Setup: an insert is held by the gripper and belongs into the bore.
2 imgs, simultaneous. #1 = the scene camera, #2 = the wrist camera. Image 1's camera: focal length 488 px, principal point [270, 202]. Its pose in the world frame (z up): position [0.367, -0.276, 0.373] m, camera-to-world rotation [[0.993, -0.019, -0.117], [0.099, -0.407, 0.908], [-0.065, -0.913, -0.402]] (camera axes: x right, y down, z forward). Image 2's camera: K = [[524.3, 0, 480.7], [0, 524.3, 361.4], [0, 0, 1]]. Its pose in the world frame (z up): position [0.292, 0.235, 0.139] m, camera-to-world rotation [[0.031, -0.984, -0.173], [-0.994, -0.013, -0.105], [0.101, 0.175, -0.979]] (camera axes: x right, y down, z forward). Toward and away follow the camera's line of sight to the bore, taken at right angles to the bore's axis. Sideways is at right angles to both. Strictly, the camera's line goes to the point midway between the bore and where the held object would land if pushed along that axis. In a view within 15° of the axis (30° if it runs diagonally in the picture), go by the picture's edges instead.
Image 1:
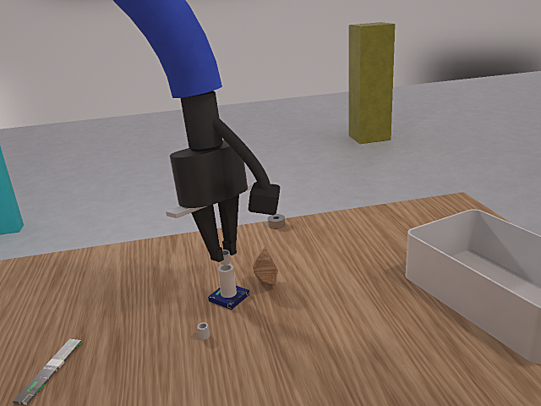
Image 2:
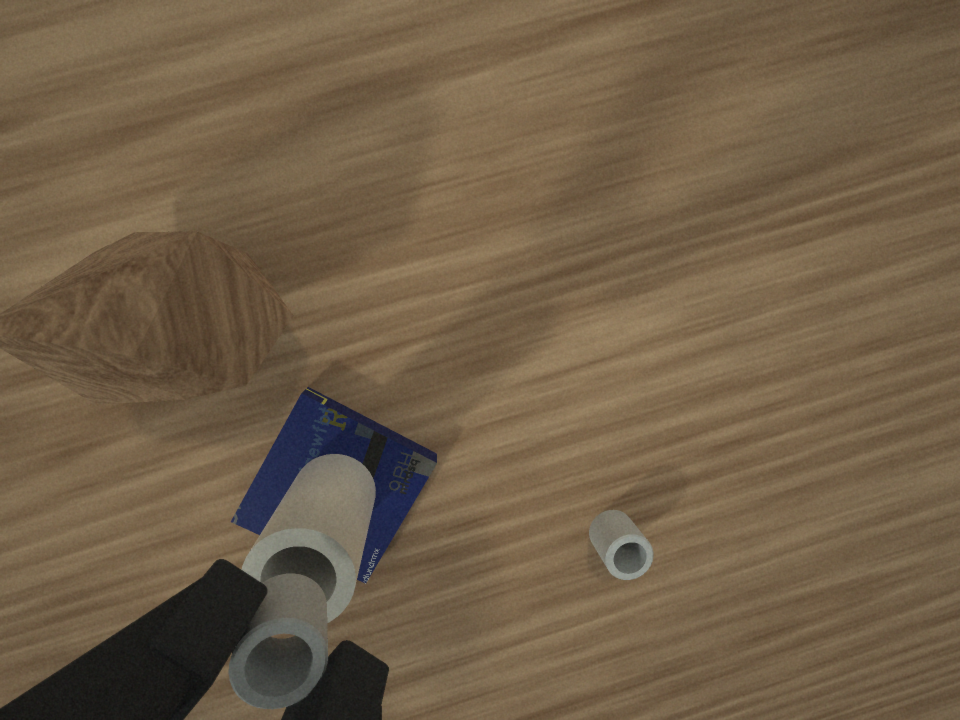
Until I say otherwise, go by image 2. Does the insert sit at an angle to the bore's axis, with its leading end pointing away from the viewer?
yes
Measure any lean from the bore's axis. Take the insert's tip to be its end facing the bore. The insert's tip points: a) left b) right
a
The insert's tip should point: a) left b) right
b
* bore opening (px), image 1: [225, 267]
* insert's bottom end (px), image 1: [224, 261]
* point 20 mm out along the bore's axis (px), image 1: [224, 254]
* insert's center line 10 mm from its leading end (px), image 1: [224, 255]
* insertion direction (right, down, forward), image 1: [0.06, 0.91, 0.40]
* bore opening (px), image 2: [298, 580]
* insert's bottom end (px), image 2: [286, 612]
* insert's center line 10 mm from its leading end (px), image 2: [281, 645]
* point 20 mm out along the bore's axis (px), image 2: [266, 658]
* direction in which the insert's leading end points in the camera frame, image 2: [-0.29, -0.05, 0.95]
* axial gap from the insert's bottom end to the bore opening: 9.3 mm
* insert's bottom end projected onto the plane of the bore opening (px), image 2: [299, 580]
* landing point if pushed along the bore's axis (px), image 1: [225, 267]
